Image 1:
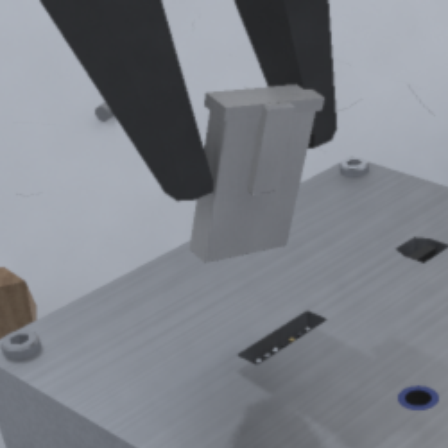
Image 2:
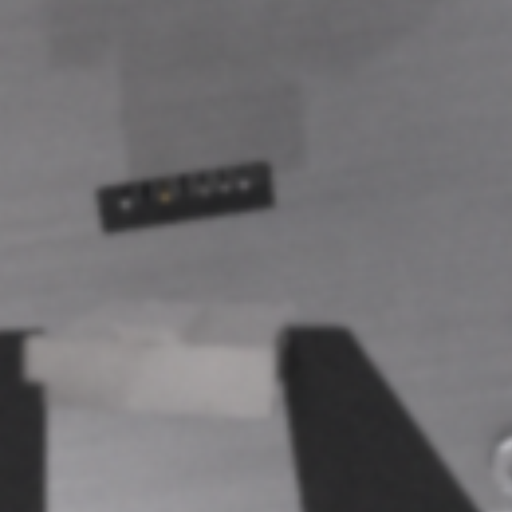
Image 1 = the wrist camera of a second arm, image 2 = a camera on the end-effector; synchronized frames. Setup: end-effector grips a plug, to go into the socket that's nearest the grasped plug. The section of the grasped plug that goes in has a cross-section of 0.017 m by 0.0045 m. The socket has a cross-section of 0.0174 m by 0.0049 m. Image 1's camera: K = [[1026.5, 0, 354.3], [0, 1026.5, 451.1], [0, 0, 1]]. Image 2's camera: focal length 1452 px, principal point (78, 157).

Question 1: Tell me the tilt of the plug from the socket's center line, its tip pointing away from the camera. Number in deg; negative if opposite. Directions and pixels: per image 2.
11.7
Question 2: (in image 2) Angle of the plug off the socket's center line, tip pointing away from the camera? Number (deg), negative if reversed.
11.7
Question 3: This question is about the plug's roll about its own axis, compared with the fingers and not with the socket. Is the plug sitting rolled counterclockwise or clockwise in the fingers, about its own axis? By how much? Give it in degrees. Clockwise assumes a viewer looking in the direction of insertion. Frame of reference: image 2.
Clockwise, 0.8°
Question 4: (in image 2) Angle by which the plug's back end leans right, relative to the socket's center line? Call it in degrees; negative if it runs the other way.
-10.0
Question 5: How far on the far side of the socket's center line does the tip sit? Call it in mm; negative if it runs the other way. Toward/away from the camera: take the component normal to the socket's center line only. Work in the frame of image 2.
8.7
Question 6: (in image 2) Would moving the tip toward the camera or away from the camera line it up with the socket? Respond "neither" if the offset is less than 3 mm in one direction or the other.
Toward
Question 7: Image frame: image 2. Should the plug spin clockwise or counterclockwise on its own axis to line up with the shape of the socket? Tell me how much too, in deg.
Counterclockwise, 8.5°
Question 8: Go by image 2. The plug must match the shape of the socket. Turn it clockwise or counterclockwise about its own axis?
Counterclockwise
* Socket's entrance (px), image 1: (283, 336)
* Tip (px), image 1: (238, 248)
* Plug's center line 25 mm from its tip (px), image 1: (265, 101)
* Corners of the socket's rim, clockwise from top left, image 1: (235, 355), (307, 310), (328, 319), (257, 365)
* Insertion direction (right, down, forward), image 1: [0.04, 0.77, 0.63]
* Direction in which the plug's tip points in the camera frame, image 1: [-0.23, 0.75, 0.62]
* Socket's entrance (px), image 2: (185, 197)
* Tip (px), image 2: (201, 326)
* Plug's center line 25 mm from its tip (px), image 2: (148, 375)
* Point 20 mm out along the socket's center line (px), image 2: (192, 253)
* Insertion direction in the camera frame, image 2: [0.04, -0.21, 0.98]
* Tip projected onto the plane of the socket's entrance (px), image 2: (195, 282)
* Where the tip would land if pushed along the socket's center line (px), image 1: (247, 319)
